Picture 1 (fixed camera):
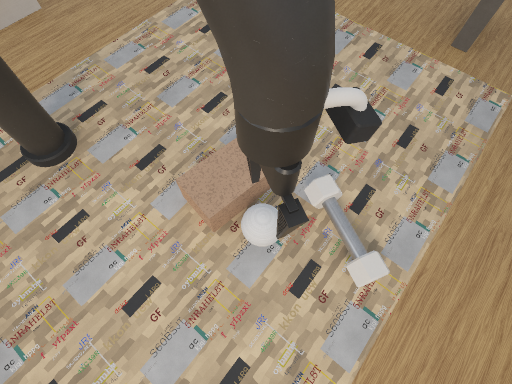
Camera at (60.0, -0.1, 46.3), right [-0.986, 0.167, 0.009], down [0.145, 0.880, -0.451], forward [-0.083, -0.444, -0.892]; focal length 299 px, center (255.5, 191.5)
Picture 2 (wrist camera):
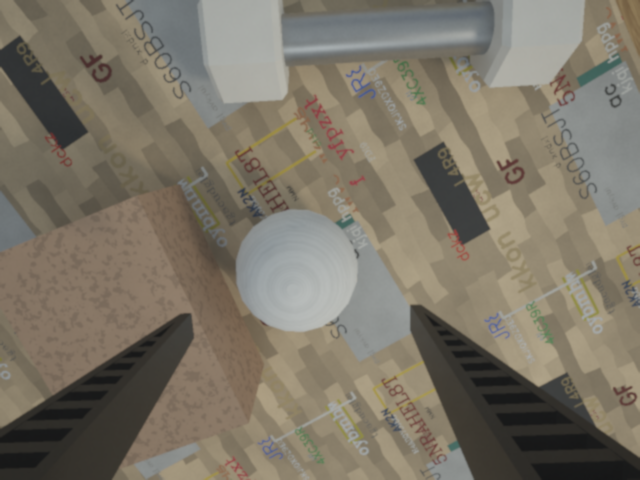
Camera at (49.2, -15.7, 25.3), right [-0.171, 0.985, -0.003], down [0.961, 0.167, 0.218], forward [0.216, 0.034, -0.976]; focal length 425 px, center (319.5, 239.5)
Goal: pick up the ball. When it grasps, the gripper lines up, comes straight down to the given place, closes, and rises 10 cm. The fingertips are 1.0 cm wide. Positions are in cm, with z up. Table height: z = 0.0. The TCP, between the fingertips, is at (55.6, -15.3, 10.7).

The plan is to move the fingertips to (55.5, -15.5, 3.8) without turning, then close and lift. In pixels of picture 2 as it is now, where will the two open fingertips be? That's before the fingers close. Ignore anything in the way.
(228, 270) and (380, 264)

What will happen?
It's held firmly, and lifts cleanly.
